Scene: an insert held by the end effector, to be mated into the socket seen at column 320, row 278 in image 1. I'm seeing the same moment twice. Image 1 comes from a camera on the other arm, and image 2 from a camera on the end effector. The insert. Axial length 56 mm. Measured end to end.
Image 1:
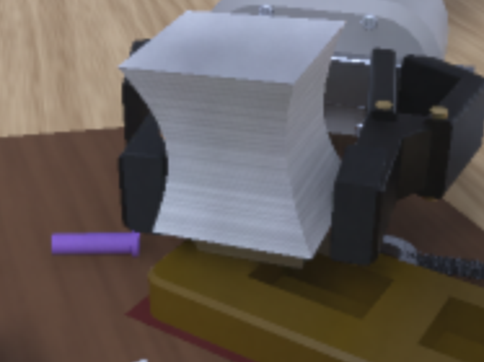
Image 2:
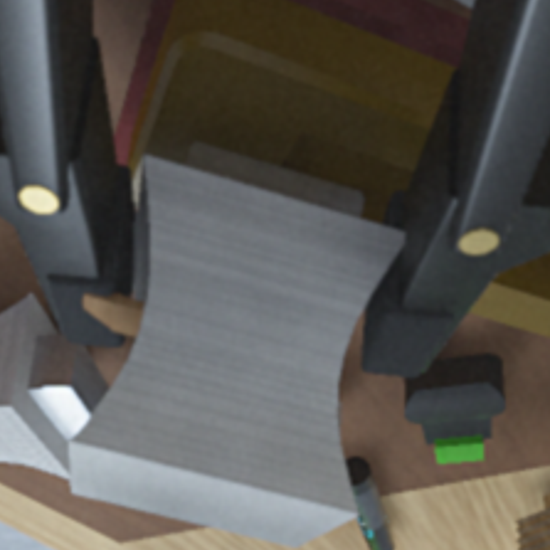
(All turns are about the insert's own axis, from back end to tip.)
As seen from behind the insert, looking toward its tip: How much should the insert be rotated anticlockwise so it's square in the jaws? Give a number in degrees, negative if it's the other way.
9

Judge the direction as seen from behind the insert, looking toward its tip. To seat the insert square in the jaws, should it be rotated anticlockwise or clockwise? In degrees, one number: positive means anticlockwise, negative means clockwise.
9

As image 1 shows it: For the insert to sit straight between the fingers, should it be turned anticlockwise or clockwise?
Anticlockwise

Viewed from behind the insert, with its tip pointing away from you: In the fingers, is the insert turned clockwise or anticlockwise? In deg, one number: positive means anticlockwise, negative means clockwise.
-9

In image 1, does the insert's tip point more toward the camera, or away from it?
Away
